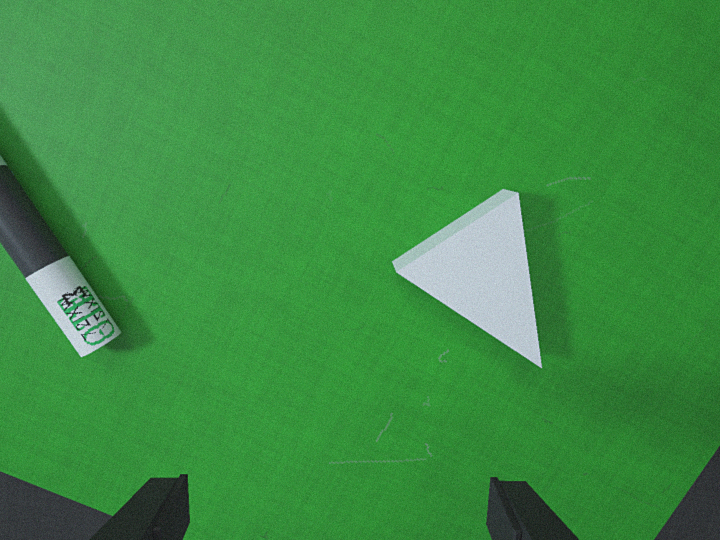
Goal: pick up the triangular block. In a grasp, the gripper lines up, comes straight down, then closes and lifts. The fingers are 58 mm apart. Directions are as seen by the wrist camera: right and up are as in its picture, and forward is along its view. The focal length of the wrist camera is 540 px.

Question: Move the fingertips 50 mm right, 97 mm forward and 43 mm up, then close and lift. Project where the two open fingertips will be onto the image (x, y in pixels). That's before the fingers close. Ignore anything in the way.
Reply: (404, 273) and (559, 276)

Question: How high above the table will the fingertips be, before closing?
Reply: 6 mm

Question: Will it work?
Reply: No.
